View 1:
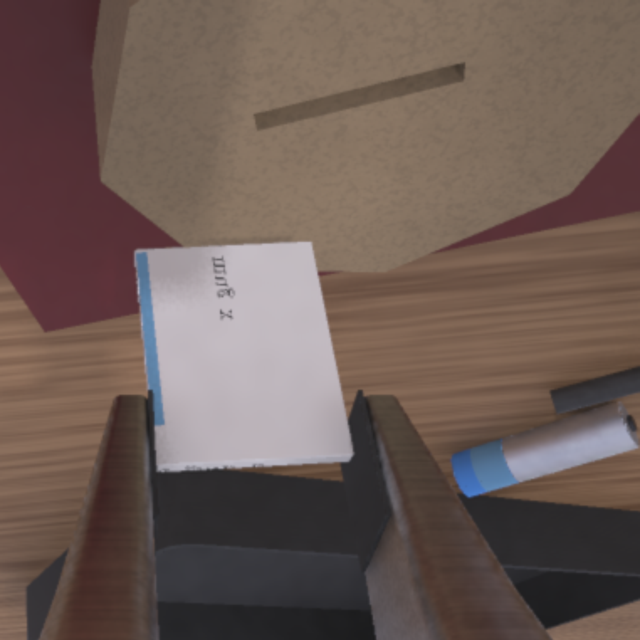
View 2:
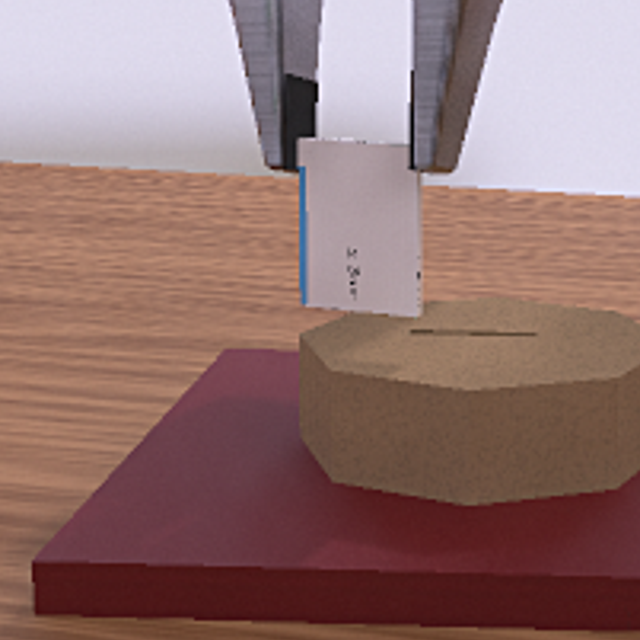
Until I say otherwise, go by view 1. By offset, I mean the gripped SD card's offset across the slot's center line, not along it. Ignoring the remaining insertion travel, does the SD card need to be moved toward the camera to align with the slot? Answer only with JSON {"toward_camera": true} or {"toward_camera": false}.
{"toward_camera": true}

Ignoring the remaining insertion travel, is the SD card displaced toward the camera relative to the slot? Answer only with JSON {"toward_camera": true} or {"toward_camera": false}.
{"toward_camera": false}

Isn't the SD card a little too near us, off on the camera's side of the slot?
No

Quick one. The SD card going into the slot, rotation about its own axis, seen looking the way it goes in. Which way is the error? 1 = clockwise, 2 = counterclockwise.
1

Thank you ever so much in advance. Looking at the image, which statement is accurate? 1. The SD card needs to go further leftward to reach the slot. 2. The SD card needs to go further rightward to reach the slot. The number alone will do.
2
